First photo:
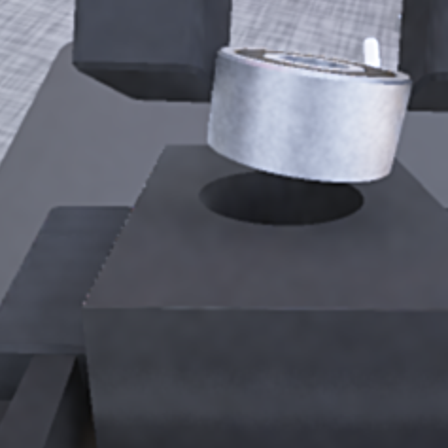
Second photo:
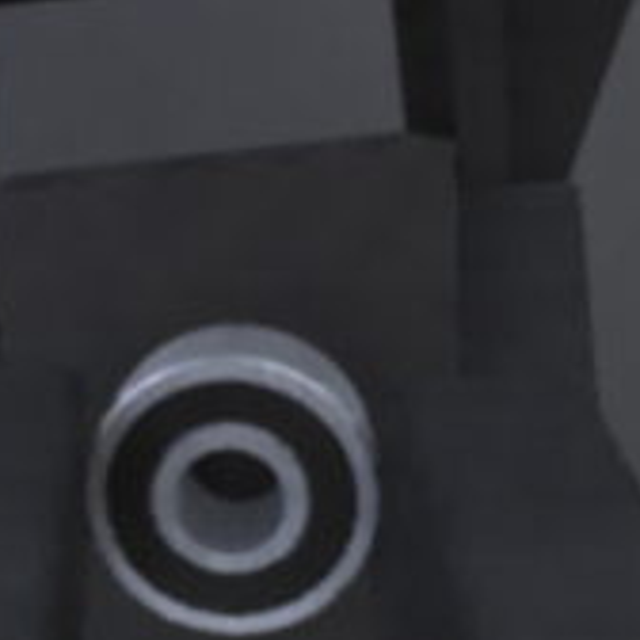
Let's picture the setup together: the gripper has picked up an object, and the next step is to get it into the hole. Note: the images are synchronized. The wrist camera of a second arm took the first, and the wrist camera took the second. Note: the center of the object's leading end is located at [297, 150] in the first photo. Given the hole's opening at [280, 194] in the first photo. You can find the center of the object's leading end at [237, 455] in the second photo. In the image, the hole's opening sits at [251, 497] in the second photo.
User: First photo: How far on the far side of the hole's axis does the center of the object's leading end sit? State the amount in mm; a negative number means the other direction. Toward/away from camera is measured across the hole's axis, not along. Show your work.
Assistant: The first photo: leading end at [297, 150], hole at [280, 194]
The second photo: leading end at [237, 455], hole at [251, 497]
Let g be the gap along the axis, d the offset away from the first photo's camera, and s the offset to the right in the first photo
s ≈ 1.6 mm
In the first photo it looks 4.1 mm out along the axis: 0.94 g + 0.33 d = 4.1
In the second photo it looks -2.8 mm out along the axis: 0.37 g + 0.9 d - 0.23 s = -2.8
Solving: g = 6.2 mm, d = -5.3 mm
So: -5.3

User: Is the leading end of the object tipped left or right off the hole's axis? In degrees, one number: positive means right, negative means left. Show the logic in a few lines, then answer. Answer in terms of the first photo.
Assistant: Leading end at [297, 150]
10 mm back along its center line: [318, 39]
If it were straight, that would be at [302, 38]
The difference has a component of 15.8 px right
At about 11.65 px/mm, that's 15.8 / 11.65 = 1.4 mm
Its tail end leans asin(1.4 / 10) = 8° that way, so its leading end points left
So: -8
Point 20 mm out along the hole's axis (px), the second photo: [287, 631]
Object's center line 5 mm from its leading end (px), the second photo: [232, 482]
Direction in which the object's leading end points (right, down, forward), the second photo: [0.14, -0.27, 0.95]
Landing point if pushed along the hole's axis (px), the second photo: [229, 426]
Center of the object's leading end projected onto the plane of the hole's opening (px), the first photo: [295, 212]
